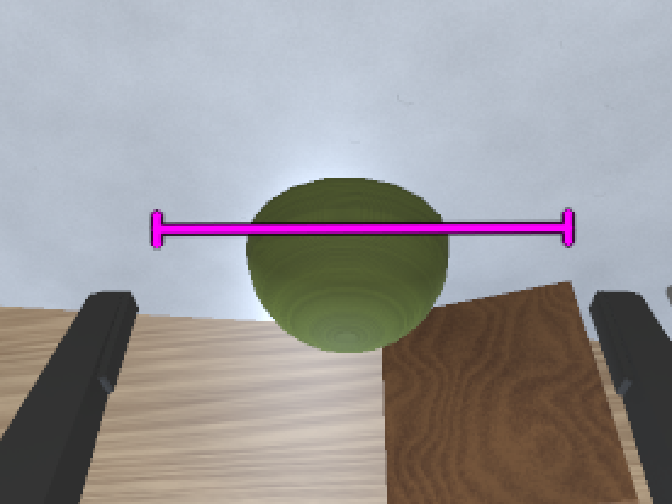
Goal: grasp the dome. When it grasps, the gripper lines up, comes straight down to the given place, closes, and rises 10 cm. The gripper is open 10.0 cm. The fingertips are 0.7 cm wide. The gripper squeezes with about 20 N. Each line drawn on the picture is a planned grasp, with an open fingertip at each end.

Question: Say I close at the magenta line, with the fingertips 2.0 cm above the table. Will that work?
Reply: No
